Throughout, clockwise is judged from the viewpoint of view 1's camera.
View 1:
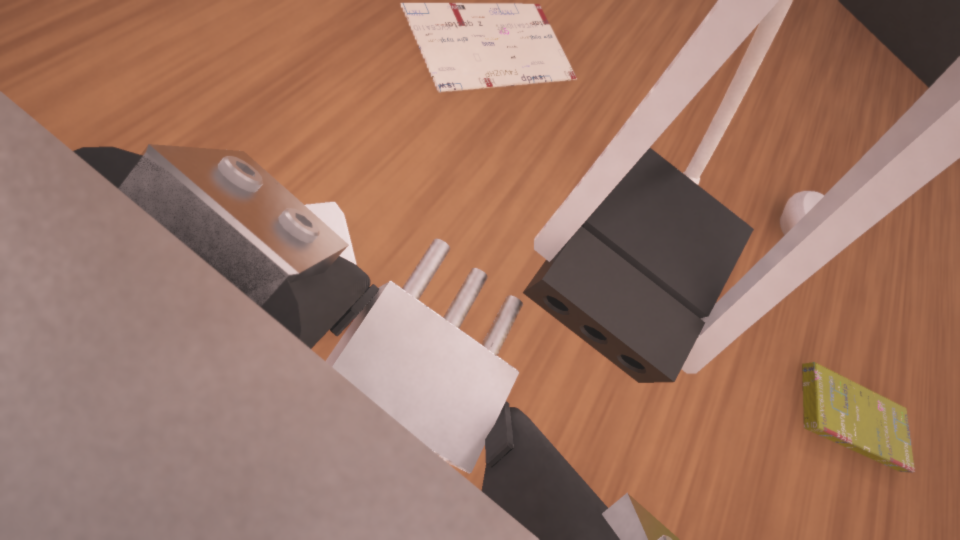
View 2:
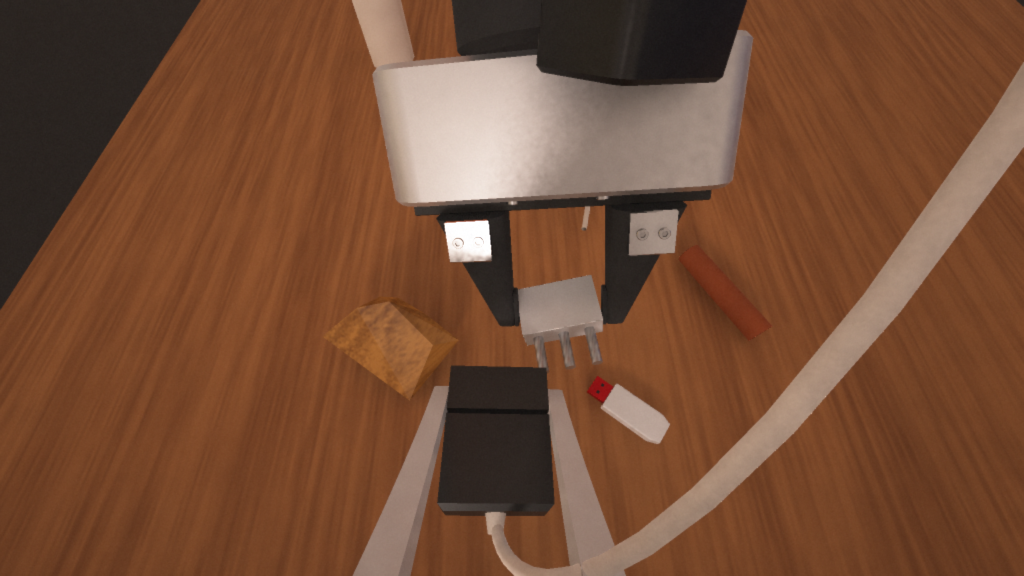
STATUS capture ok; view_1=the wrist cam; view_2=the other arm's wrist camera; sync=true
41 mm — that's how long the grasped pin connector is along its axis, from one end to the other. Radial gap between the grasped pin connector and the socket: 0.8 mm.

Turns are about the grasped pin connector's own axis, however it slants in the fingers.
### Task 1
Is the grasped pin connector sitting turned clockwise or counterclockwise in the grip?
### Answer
Clockwise
